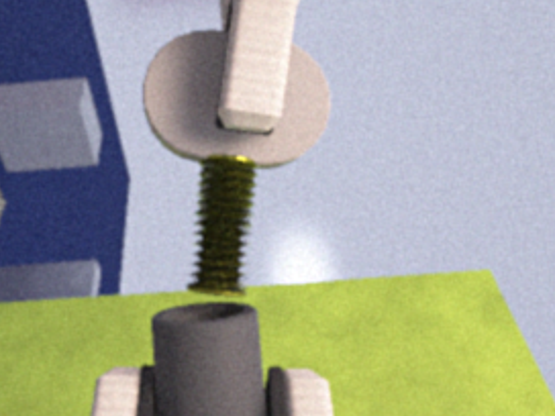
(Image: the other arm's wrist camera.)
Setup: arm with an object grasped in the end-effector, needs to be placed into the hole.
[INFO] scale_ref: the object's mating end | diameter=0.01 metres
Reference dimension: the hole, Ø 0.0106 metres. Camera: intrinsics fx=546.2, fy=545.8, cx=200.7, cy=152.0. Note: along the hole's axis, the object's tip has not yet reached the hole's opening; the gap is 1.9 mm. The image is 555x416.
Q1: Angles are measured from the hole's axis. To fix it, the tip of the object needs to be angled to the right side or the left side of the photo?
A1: It needs to be angled to the right side.

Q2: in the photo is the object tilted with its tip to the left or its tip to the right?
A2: left

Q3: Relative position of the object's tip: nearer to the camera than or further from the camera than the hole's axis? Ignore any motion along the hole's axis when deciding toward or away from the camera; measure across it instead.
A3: further

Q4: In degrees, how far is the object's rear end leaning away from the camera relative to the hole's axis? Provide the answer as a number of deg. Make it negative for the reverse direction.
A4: 5
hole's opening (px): [203, 311]
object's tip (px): [216, 293]
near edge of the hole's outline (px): [204, 319]
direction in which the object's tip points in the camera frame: [-0.10, 0.98, -0.18]
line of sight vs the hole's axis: 79 deg
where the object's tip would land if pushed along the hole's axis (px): [217, 305]
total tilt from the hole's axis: 12 deg
